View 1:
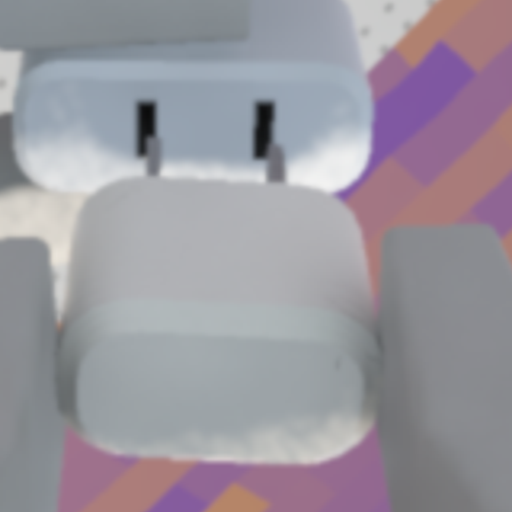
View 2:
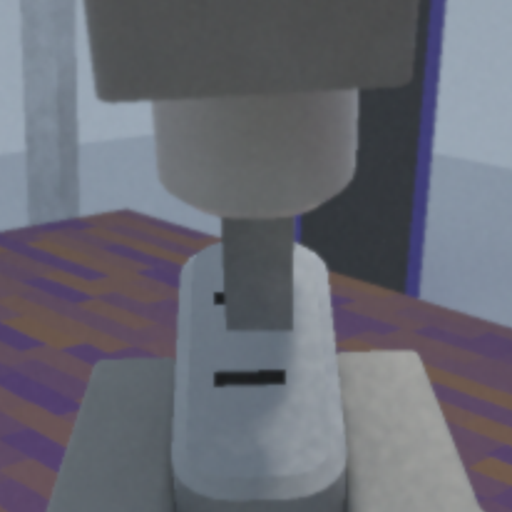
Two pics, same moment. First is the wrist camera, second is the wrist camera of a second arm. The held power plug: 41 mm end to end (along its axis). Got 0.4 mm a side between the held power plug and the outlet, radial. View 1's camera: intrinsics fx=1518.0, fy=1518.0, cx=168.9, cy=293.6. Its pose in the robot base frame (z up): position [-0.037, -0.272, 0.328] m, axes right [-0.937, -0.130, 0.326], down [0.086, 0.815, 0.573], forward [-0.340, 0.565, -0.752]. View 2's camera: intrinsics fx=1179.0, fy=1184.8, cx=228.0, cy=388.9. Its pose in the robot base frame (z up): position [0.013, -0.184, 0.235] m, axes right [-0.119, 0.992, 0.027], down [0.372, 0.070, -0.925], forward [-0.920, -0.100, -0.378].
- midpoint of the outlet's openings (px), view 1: [205, 130]
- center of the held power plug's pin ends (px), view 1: [213, 166]
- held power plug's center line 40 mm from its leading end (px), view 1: [219, 394]
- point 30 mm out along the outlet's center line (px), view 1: [208, 279]
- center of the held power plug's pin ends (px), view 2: [261, 287]
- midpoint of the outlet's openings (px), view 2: [248, 336]
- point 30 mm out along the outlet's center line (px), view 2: [239, 57]
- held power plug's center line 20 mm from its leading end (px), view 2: [257, 101]
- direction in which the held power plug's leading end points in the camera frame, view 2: [0.04, 0.74, 0.67]
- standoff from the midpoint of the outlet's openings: 0.0054 m
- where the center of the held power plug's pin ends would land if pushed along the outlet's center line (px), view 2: [262, 330]
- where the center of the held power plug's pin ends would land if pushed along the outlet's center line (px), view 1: [212, 142]
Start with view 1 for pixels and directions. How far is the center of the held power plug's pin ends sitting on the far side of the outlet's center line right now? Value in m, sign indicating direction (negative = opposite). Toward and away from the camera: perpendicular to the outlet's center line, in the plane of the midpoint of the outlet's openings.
0.0015
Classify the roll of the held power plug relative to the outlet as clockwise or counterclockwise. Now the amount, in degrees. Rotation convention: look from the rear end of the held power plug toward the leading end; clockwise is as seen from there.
clockwise, 3°
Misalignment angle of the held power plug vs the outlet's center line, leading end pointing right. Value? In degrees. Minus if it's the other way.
0
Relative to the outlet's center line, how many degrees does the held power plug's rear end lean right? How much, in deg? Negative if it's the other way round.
0
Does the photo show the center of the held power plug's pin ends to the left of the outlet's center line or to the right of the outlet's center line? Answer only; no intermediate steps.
right
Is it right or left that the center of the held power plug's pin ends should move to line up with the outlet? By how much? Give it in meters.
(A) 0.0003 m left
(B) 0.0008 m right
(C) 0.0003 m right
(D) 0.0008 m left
D
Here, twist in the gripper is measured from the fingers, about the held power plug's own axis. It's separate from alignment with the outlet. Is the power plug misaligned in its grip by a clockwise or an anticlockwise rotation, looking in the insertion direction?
Clockwise
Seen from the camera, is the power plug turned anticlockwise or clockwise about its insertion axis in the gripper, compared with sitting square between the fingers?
Clockwise
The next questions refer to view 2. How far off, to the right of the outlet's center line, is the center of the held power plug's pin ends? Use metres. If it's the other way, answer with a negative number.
0.0015
